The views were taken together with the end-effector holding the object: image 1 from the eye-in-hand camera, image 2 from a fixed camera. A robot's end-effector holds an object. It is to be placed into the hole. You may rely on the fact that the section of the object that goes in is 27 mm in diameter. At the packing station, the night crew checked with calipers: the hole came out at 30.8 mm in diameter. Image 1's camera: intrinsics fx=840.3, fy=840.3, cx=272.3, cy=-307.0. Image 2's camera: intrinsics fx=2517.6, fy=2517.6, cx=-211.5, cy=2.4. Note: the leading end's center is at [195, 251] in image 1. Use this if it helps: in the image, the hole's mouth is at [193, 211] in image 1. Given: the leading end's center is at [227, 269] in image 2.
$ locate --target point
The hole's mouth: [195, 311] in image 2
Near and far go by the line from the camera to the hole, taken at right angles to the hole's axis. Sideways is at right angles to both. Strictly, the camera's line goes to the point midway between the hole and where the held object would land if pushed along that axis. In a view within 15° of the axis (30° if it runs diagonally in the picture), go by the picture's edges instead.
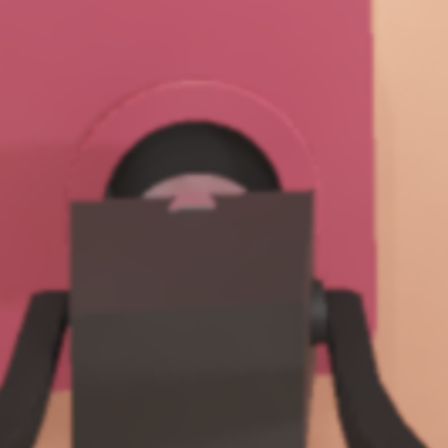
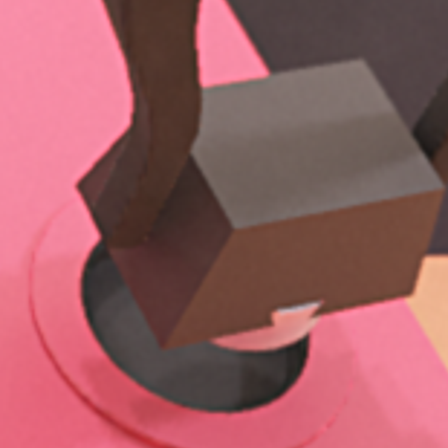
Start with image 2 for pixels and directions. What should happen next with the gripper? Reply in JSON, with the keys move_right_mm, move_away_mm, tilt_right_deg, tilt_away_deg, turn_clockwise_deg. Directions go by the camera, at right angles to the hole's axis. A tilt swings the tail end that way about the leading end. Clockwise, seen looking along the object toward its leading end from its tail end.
{"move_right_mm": -0.9, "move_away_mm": -0.2, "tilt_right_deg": 0, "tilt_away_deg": 0, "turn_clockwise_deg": 0}
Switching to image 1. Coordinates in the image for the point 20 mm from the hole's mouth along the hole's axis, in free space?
[188, 290]
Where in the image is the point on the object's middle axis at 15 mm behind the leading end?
[192, 318]
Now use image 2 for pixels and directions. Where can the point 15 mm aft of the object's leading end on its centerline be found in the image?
[266, 201]
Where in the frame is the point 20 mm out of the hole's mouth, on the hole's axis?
[245, 223]
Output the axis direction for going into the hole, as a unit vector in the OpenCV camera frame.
[-0.21, 0.66, 0.72]
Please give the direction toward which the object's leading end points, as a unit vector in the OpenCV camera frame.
[-0.21, 0.66, 0.72]
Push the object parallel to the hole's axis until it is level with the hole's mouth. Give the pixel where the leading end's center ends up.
[202, 313]
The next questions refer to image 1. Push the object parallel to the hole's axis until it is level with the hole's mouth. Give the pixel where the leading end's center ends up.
[197, 214]
